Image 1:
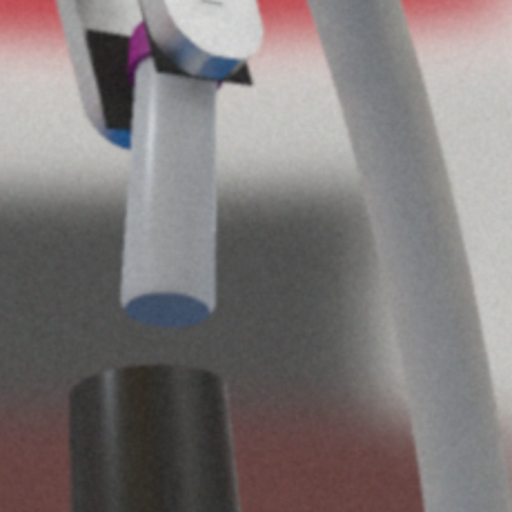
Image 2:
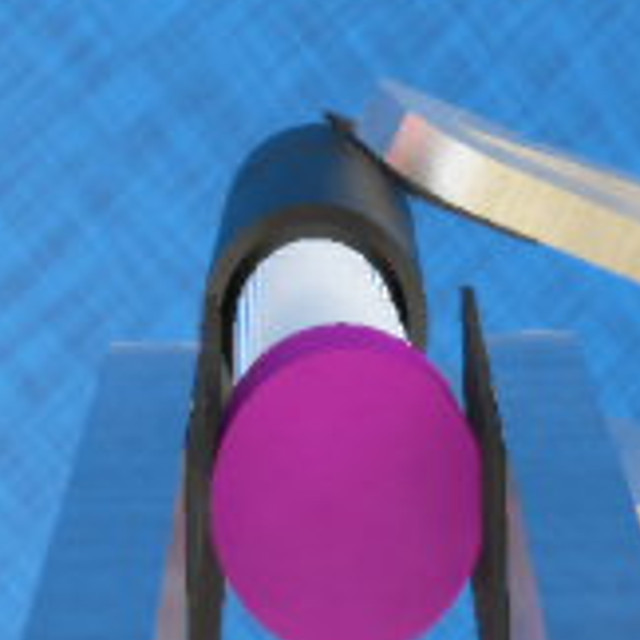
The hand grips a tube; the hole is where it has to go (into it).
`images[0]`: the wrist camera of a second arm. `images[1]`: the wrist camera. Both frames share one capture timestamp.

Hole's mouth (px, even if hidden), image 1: [148, 393]
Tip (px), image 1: [167, 310]
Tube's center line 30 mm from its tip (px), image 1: [175, 91]
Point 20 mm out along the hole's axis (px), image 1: [137, 223]
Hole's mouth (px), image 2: [313, 325]
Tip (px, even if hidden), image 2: [314, 322]
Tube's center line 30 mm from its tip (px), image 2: [338, 450]
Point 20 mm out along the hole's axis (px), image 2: [310, 430]
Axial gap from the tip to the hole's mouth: 0.96 cm
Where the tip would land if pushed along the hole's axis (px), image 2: [315, 280]
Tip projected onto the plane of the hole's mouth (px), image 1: [173, 396]

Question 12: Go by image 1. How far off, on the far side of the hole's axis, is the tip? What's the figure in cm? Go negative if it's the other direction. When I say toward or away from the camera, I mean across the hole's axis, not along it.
0.14

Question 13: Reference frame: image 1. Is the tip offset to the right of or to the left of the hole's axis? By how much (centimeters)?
Right, 0.27 cm

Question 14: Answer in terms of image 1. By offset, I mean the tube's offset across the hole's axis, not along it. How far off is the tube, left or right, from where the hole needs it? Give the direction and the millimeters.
2.7 mm right

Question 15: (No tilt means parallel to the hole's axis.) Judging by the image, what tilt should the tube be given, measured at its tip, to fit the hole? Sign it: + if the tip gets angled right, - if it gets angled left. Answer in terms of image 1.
6°

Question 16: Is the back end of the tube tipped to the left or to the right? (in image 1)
right
